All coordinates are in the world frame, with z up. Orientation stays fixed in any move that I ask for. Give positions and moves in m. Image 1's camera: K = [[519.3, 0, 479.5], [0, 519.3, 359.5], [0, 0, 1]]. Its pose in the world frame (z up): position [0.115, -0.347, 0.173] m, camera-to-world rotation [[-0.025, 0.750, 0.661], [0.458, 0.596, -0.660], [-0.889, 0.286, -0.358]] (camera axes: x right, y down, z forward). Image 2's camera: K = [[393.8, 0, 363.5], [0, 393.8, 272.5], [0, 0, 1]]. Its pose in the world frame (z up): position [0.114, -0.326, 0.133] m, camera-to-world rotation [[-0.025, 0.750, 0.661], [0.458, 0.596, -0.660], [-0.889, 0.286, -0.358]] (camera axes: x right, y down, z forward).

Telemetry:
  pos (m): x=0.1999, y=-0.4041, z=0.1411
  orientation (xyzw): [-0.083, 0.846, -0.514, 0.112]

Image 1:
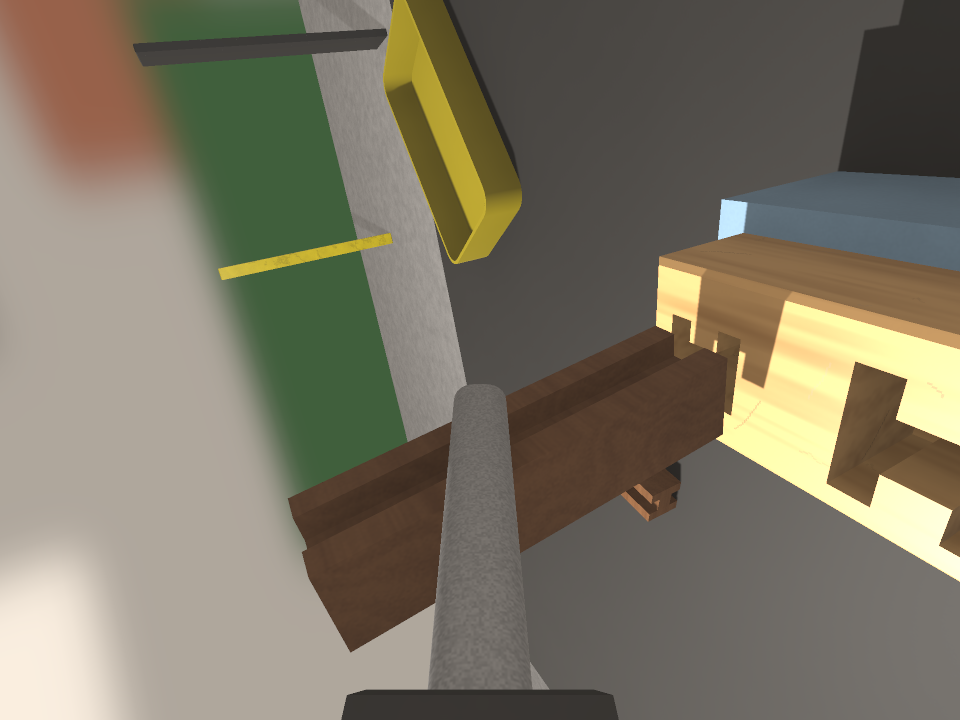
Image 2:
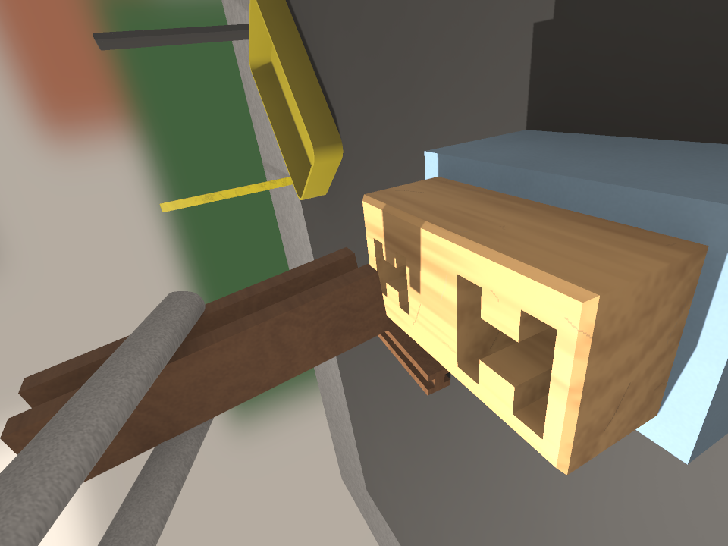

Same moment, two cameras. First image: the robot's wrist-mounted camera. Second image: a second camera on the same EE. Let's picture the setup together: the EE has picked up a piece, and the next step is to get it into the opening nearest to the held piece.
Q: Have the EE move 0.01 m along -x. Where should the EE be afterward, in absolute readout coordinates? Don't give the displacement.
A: x=0.1899, y=-0.4041, z=0.1411
